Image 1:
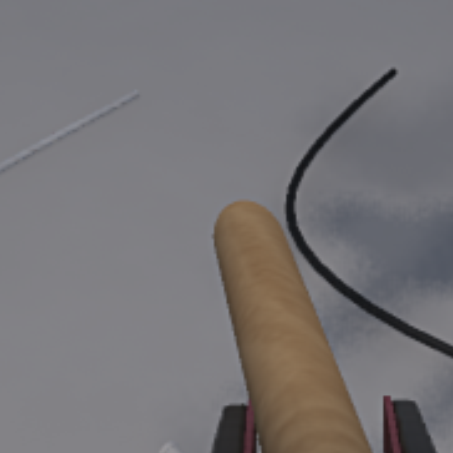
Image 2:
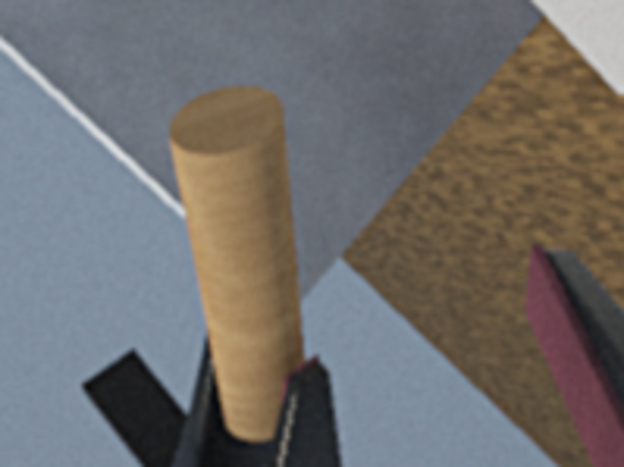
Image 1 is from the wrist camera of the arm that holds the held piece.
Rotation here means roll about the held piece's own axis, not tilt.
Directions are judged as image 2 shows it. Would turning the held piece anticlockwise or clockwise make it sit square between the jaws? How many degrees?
18 deg anticlockwise
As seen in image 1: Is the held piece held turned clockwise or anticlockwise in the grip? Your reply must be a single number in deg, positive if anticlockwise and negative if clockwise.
+18
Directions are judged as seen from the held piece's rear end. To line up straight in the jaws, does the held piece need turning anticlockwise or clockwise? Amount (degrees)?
18 deg clockwise
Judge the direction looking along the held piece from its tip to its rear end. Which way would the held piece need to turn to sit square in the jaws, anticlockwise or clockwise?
anticlockwise
